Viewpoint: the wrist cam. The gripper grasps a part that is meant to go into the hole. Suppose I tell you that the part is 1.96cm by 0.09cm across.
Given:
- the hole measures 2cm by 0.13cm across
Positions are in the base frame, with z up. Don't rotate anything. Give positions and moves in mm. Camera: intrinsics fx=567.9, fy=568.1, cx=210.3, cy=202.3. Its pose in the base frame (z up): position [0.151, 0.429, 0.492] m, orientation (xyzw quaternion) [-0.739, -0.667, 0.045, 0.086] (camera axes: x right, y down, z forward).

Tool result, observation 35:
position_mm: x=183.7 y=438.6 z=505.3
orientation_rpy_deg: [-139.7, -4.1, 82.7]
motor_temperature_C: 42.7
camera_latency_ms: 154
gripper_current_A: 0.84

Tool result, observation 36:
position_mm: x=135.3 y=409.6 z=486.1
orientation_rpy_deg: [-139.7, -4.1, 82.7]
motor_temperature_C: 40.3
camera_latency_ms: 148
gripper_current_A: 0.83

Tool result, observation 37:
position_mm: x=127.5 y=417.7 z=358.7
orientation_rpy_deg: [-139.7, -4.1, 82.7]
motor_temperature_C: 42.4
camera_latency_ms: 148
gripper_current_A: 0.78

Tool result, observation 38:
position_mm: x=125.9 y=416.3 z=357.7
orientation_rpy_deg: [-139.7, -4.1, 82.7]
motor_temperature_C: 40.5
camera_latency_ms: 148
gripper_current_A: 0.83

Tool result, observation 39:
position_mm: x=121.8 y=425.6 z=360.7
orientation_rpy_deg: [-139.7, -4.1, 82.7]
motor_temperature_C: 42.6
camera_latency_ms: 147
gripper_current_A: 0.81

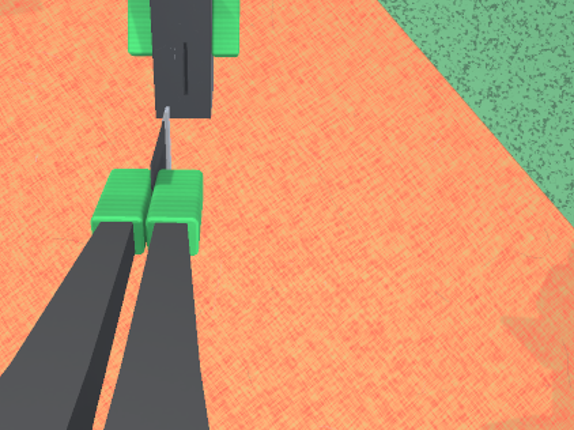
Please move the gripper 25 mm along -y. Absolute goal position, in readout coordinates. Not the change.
x=121.8 y=400.6 z=360.7
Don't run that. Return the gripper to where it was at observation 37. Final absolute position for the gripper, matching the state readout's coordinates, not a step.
x=127.5 y=417.7 z=358.7
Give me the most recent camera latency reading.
147 ms
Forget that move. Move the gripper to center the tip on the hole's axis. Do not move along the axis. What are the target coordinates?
x=121.8 y=425.7 z=360.7
